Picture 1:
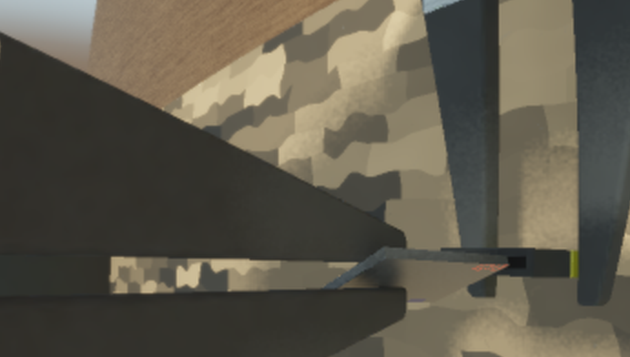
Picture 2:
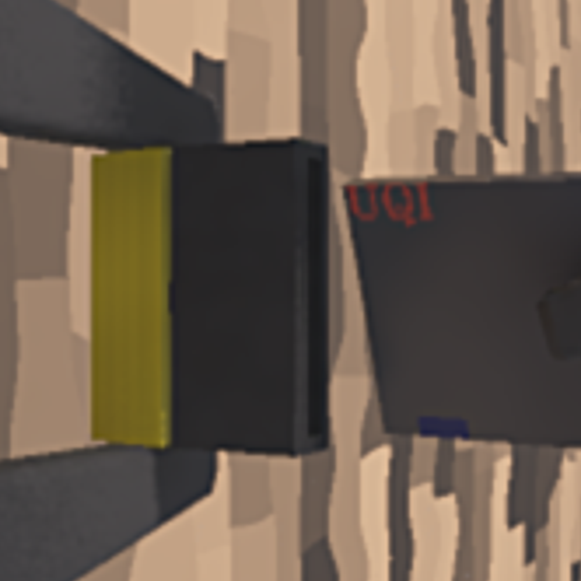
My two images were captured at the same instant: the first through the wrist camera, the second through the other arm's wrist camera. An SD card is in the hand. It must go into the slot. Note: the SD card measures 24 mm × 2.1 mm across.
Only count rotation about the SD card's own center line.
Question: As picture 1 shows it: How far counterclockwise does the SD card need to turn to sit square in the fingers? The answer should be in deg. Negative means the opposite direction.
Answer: -20.0
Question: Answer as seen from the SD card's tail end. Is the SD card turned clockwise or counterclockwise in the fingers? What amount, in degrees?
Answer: Counterclockwise, 20.0°
